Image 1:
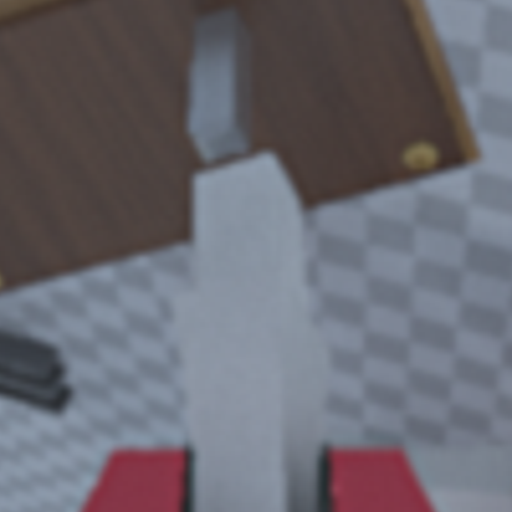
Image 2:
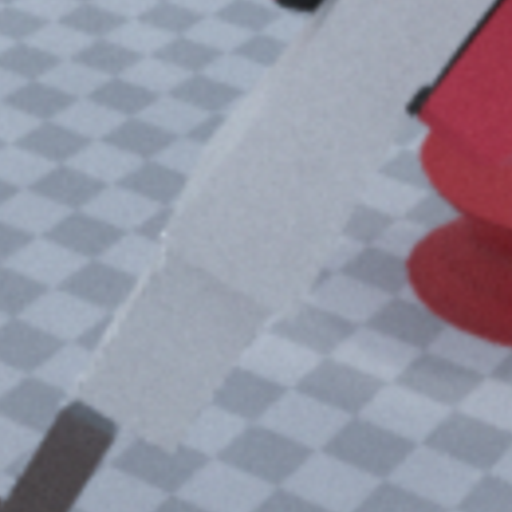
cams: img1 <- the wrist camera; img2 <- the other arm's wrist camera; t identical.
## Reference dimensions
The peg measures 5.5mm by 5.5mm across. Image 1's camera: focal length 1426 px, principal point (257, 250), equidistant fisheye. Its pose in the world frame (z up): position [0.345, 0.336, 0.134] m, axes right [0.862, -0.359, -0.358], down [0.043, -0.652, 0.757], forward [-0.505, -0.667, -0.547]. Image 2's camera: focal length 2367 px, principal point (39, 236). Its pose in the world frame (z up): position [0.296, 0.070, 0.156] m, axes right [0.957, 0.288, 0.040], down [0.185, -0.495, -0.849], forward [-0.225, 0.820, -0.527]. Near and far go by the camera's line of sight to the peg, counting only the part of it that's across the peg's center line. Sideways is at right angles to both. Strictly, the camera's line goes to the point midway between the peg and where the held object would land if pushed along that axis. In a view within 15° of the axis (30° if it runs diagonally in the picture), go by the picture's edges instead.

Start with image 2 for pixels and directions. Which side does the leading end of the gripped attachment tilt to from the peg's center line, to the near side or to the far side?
Far side
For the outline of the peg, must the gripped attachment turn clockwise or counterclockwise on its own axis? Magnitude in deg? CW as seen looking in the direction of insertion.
Clockwise, 0.4 deg
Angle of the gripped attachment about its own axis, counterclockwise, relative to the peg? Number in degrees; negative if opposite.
+0.4
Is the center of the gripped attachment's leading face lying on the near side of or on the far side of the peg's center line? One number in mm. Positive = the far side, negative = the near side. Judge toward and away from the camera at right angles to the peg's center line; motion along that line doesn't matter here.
-3.4
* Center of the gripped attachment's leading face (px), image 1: (247, 190)
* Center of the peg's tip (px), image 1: (219, 147)
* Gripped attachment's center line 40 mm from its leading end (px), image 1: (258, 480)
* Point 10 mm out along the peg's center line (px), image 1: (218, 206)
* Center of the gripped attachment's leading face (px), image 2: (136, 394)
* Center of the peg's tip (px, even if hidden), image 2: (102, 396)
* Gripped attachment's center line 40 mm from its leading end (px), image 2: (369, 50)
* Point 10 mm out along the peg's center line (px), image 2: (152, 317)
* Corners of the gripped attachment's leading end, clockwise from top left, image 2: (103, 334), (199, 390), (171, 457), (71, 398)
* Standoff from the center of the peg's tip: 4.7 mm
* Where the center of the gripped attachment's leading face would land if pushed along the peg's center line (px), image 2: (113, 431)
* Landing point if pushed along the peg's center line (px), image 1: (248, 163)
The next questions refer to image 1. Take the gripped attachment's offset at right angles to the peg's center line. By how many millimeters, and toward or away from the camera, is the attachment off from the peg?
2.5 mm away from the camera.
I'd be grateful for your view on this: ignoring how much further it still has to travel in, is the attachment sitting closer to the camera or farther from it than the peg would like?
farther
